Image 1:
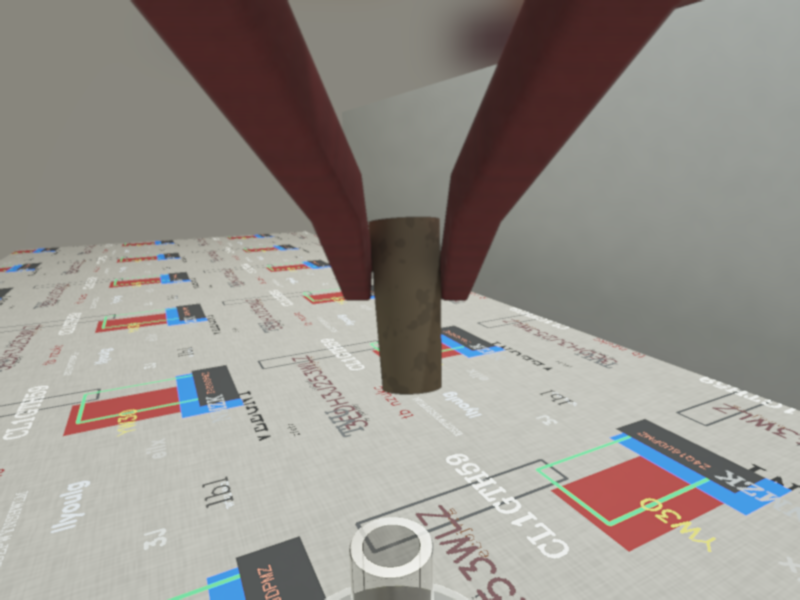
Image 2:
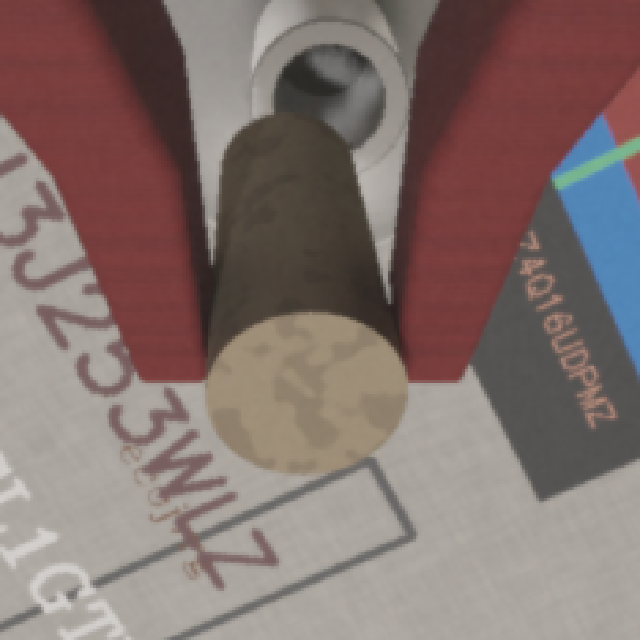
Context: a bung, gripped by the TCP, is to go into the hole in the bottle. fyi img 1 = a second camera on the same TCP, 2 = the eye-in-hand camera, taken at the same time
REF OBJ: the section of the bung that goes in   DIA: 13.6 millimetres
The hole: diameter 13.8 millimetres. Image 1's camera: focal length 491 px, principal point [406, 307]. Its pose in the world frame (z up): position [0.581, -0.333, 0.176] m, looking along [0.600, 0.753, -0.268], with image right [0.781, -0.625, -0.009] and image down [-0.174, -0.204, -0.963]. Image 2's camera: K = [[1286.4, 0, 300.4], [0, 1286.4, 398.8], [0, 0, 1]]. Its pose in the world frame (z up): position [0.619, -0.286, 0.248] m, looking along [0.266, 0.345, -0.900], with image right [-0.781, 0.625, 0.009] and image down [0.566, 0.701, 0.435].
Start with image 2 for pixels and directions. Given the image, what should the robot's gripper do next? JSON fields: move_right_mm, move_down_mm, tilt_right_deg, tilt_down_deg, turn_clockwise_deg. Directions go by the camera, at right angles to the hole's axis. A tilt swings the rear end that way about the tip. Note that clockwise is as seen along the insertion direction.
{"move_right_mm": 5.0, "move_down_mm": 2.7, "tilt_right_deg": -2, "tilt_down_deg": -11, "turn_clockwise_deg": 0}
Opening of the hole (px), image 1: [391, 544]
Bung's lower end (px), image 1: [412, 387]
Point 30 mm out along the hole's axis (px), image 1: [389, 429]
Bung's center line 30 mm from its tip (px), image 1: [404, 240]
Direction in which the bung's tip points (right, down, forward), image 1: [0.05, 1.00, 0.08]
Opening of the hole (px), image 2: [329, 101]
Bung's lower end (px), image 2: [287, 174]
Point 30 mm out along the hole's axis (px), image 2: [337, 169]
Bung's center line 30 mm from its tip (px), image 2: [303, 364]
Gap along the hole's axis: 41 mm
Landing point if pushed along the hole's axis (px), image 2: [287, 79]
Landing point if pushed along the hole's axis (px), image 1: [413, 553]

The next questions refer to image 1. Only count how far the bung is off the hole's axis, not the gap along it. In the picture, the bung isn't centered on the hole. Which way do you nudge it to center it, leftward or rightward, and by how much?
Leftward, 5 mm
